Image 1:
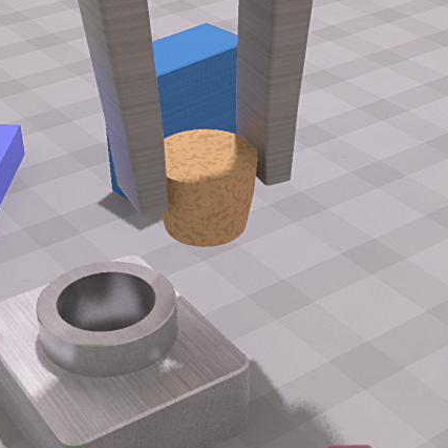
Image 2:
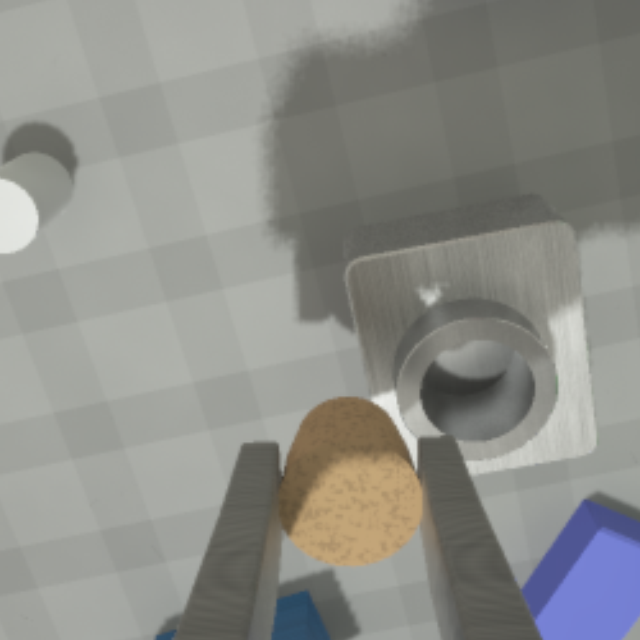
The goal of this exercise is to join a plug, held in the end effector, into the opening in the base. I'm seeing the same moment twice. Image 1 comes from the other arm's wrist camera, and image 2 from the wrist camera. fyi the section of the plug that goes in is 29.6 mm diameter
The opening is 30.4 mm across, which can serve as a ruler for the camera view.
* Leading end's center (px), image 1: (205, 223)
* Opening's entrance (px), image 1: (106, 300)
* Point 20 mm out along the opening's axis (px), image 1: (100, 246)
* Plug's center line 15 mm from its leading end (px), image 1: (204, 181)
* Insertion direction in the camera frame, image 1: [0.02, 0.80, 0.60]
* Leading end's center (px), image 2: (347, 442)
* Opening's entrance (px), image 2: (477, 392)
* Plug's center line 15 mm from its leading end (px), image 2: (349, 479)
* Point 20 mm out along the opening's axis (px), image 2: (493, 435)
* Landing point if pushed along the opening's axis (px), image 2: (346, 405)
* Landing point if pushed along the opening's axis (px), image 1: (206, 267)

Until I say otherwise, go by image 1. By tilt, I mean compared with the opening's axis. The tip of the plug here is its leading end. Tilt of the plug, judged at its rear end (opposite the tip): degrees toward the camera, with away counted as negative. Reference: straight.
1.9°

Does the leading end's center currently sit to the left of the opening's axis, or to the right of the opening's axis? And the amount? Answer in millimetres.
32.0 mm right

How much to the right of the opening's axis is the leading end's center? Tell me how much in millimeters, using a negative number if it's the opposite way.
32.0

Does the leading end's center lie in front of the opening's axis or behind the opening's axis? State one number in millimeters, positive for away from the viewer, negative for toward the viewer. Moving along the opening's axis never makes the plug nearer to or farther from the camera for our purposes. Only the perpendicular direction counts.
13.8

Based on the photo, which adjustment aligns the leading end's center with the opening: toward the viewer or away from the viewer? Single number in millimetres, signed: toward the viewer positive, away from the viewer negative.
13.8

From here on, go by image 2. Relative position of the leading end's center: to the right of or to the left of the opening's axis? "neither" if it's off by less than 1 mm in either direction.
Left
